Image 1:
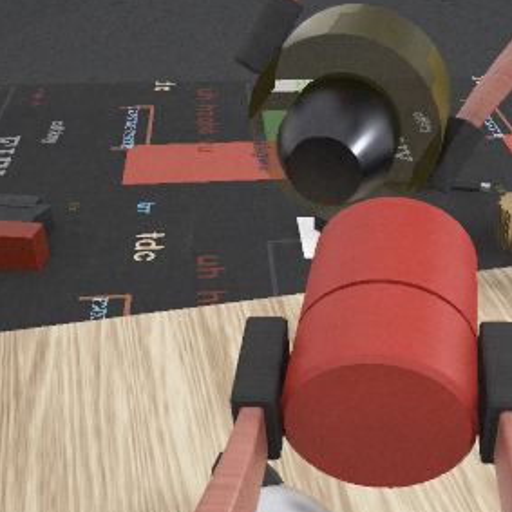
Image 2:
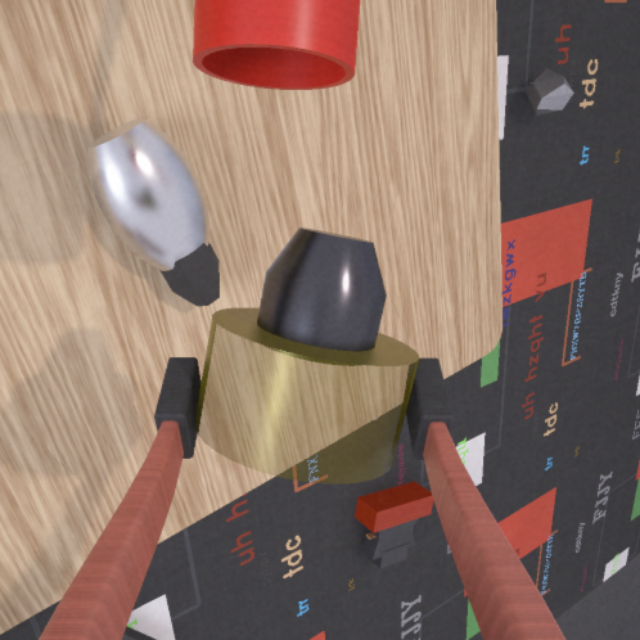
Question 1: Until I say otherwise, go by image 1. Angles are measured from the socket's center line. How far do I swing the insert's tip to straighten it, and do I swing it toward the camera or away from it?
6°, away from the camera
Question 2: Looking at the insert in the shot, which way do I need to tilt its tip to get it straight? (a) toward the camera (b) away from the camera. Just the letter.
b
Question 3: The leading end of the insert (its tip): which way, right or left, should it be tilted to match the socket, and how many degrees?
Right, 5°
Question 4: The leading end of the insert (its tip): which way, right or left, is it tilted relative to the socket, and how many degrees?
Left, 5°
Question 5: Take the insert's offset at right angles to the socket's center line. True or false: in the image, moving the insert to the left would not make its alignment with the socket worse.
False
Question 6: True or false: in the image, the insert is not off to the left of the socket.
False
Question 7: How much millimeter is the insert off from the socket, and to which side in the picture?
16.2 mm to the left
